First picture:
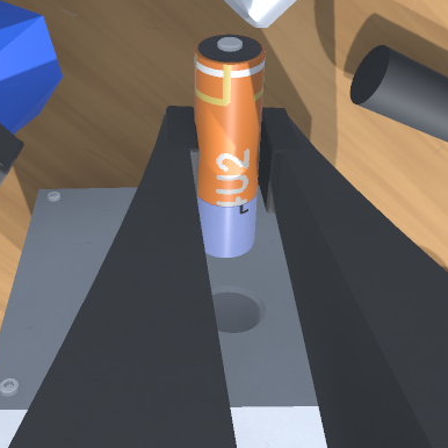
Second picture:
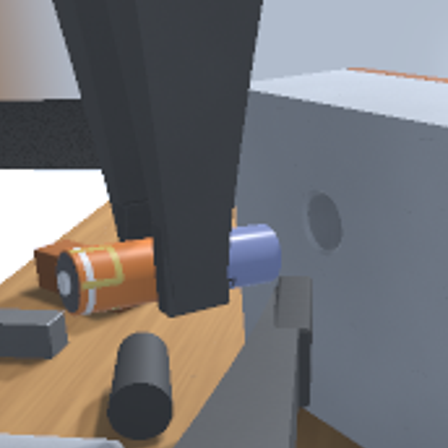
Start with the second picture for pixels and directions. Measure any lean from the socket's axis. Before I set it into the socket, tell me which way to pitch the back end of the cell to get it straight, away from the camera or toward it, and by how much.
Away from the camera by 2.3°
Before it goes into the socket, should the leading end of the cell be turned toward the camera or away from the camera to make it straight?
toward
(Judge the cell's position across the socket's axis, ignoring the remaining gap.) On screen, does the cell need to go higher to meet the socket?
Yes
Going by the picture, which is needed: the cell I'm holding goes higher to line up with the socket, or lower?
higher
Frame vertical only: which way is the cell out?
Toward the bottom
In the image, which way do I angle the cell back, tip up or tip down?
Tip up
